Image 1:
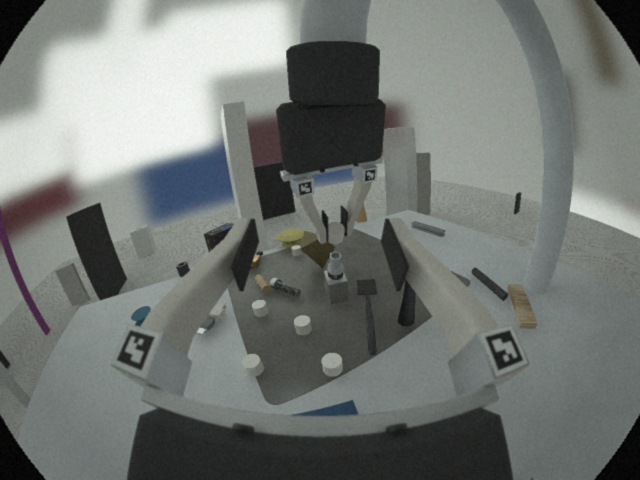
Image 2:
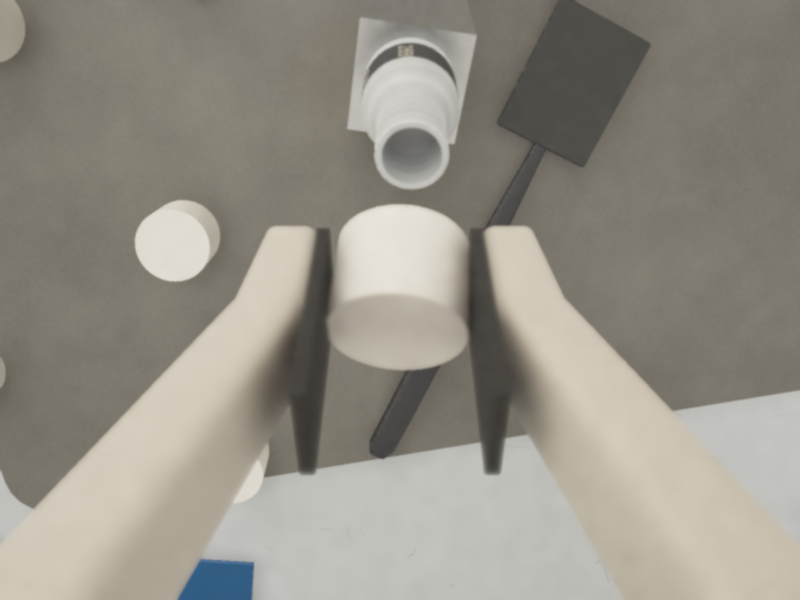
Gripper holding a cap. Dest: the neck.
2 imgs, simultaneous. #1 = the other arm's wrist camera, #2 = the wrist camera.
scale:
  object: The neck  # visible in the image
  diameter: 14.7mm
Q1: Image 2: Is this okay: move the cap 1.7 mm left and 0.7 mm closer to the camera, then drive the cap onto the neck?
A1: No. That move goes the wrong way. Swing the cap's rear end 4° right and 19° closer to the camera, pivoting on its leading end. Shift the cap 1.7 mm right and 0.7 mm closer to the camera. Then slide it straight on.
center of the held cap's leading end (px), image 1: (334, 236)
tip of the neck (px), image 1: (335, 255)
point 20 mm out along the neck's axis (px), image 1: (335, 244)
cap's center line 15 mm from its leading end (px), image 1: (335, 230)
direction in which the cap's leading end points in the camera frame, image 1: [-0.01, 0.50, 0.87]
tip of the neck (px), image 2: (411, 156)
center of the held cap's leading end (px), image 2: (403, 248)
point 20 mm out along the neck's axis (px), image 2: (413, 204)
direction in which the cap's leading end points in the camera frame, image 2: [0.07, -0.82, 0.57]
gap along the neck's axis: 33.2 mm
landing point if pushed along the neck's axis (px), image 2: (403, 159)
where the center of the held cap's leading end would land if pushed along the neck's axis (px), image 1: (334, 256)

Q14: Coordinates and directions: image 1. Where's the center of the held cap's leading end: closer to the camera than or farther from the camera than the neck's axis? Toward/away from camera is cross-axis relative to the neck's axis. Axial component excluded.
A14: closer

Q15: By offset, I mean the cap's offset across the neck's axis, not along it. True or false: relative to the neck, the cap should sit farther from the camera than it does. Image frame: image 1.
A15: True
